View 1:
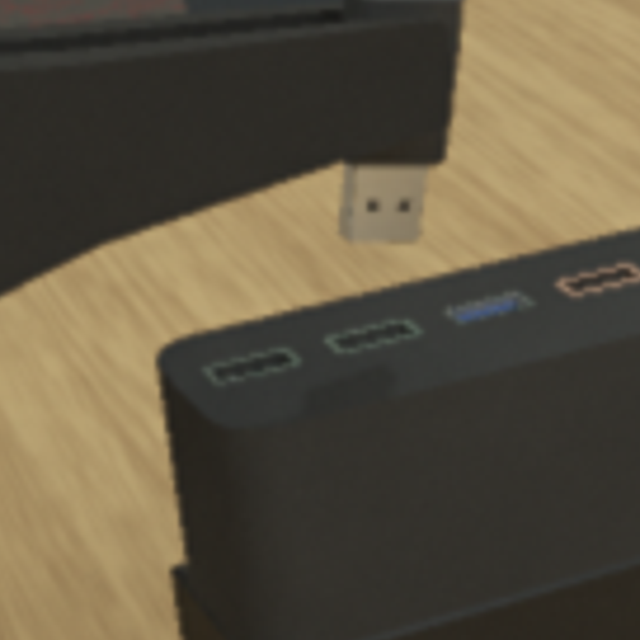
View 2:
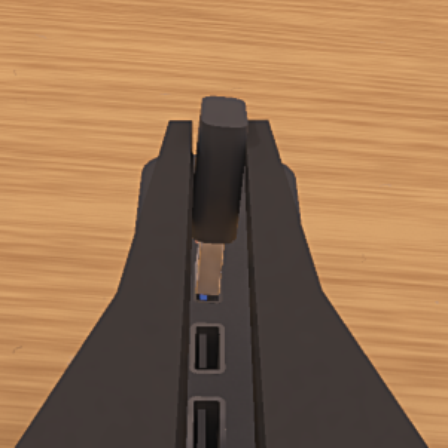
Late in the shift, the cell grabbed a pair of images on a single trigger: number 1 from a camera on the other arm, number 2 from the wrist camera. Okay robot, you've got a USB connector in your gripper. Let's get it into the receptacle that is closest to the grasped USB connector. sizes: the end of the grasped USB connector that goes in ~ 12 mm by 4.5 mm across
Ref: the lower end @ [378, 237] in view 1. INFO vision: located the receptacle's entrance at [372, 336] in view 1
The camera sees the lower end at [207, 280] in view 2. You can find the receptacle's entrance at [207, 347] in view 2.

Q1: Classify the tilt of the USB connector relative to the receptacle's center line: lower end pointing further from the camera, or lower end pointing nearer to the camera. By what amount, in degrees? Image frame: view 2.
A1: Nearer, 11°
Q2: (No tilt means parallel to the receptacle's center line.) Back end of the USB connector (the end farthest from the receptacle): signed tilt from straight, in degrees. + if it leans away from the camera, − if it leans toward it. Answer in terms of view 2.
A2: 11°
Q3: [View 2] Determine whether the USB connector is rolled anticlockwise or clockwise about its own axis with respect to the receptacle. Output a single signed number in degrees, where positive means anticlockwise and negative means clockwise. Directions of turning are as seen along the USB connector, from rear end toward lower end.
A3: 0
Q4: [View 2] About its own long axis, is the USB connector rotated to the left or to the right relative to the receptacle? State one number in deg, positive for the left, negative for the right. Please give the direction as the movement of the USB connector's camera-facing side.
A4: 0
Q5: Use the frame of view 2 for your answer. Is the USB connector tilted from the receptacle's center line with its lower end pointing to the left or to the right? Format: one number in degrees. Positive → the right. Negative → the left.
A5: -2
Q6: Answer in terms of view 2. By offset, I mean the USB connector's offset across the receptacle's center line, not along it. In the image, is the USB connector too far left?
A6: Yes
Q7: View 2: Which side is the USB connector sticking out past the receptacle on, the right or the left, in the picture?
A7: left
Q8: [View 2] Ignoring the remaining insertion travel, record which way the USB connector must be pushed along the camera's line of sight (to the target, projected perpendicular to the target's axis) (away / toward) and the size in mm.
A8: Toward, 2.5 mm
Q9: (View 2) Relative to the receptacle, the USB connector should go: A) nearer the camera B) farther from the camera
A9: A
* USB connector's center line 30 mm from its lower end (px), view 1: [401, 31]
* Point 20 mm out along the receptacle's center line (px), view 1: [362, 209]
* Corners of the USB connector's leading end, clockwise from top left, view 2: [195, 264], [218, 266], [218, 296], [195, 294]
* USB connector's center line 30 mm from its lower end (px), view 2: [221, 137]
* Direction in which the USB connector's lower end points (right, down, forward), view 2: [-0.10, 0.96, 0.27]
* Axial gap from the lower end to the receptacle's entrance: 14.9 mm
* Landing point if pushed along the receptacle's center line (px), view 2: [203, 339]
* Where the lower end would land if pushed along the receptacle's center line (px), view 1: [385, 331]
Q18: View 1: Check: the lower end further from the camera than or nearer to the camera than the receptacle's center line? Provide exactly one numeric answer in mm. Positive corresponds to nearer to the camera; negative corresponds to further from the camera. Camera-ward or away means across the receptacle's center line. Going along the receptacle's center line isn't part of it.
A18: -1.7
